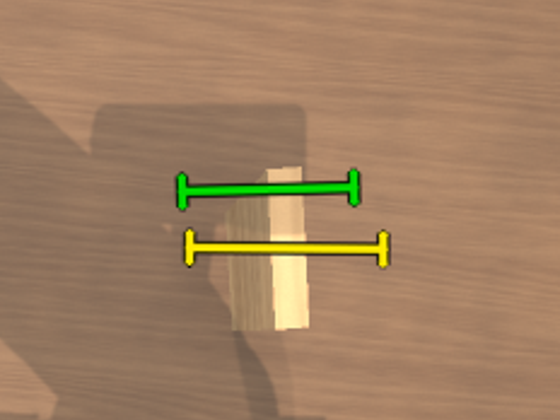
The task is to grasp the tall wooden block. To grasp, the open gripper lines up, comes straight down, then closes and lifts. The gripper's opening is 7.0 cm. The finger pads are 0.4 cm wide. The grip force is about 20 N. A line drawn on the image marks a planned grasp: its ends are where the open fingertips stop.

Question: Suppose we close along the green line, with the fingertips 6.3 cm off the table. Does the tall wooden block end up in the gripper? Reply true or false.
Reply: true
